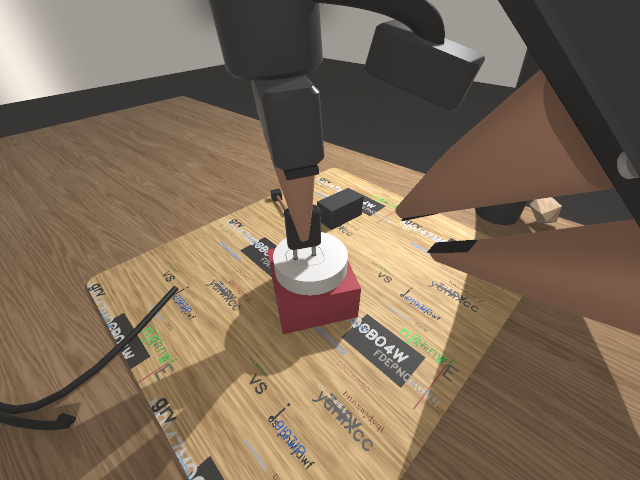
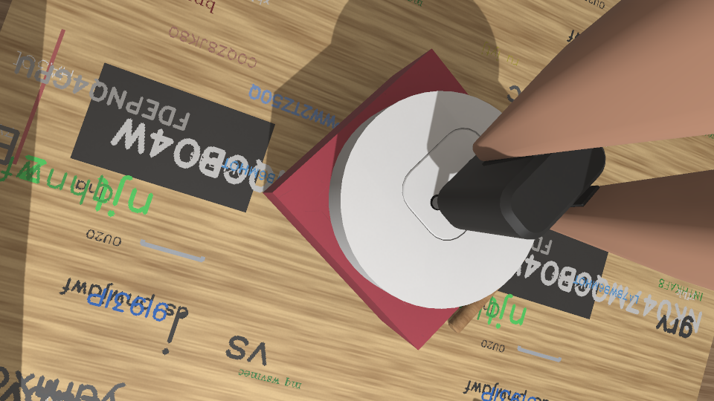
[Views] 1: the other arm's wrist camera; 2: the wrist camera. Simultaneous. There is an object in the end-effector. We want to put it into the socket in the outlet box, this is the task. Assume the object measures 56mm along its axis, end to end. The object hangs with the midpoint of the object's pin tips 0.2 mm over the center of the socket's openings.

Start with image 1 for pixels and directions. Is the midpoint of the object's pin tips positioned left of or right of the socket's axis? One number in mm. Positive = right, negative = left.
0
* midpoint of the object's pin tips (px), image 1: [304, 256]
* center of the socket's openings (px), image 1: [304, 256]
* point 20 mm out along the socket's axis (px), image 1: [303, 241]
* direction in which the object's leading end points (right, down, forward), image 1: [-0.01, 0.76, 0.65]
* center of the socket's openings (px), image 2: [456, 184]
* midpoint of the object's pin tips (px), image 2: [456, 184]
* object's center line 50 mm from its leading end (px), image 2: [543, 181]
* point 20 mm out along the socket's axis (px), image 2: [484, 182]
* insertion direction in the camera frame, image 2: [-0.26, -0.01, 0.97]
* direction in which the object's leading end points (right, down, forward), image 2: [-0.26, -0.01, 0.97]
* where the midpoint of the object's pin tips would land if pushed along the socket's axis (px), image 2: [456, 184]
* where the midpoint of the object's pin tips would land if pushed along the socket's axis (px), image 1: [304, 256]
